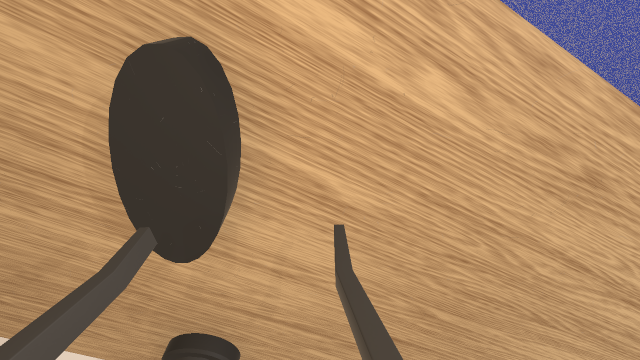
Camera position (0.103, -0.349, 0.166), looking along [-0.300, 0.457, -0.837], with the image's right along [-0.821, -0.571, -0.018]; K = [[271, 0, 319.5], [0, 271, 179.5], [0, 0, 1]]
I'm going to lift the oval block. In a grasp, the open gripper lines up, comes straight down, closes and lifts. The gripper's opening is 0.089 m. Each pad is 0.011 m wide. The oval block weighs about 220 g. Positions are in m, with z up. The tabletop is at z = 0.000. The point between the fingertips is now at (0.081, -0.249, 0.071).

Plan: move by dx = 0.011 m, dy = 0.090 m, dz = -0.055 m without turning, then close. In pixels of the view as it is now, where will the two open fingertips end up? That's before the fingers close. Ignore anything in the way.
(143, 246) and (253, 245)

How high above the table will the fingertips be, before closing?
0.016 m

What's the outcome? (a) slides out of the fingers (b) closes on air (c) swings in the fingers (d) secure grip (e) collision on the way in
a
